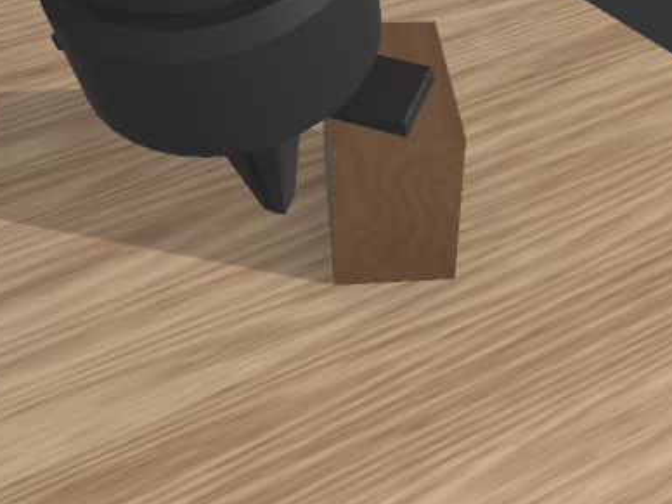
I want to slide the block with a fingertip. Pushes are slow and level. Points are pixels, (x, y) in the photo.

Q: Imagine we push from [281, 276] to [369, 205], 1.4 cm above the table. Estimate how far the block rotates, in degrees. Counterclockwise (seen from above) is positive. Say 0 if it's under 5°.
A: 20
